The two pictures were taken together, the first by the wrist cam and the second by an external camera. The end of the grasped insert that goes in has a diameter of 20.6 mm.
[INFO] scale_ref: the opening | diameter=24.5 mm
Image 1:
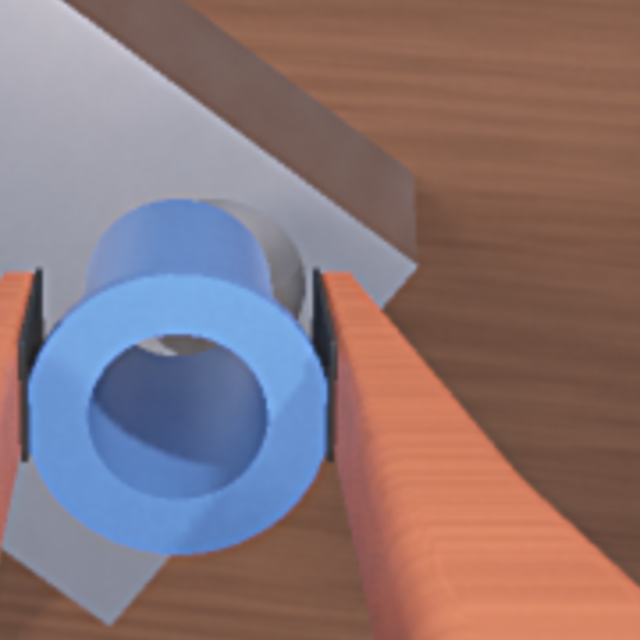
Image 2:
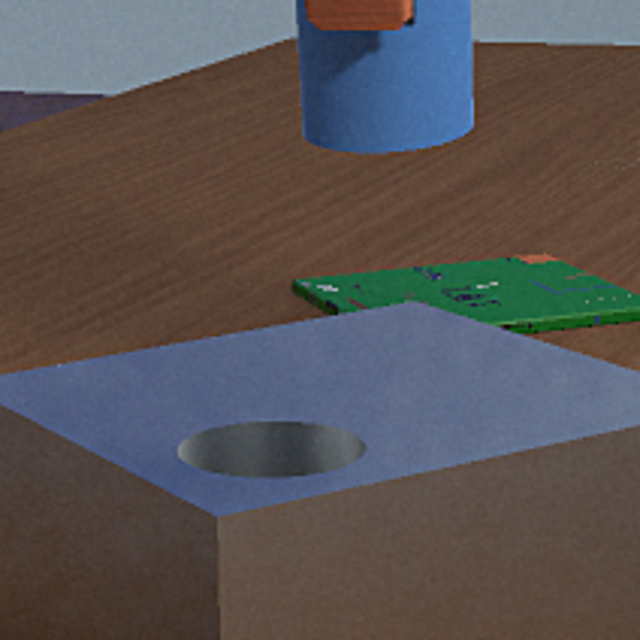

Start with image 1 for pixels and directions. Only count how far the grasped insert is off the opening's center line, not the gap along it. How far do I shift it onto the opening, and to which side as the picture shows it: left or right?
4.4 mm to the right
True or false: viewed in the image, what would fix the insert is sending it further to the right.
True
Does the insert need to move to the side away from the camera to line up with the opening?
Yes
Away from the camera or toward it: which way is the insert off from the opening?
toward
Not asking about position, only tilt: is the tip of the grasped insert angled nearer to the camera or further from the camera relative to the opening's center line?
further
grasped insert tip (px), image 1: (177, 287)
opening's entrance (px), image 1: (216, 283)
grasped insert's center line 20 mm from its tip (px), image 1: (177, 361)
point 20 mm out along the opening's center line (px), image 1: (200, 340)
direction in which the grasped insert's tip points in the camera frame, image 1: [0.00, -0.25, 0.97]
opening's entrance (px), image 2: (271, 448)
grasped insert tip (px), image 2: (387, 127)
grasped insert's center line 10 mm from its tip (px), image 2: (384, 46)
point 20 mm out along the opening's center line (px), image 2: (269, 297)
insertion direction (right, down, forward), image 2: [0.05, 0.95, 0.30]
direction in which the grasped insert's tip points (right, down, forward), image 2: [0.10, 0.91, 0.40]
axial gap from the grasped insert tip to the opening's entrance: 0.0422 m
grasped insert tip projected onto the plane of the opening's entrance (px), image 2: (387, 459)
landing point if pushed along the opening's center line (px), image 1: (216, 174)
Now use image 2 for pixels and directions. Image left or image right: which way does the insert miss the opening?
Image right
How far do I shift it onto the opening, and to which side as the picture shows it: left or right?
14.8 mm to the left
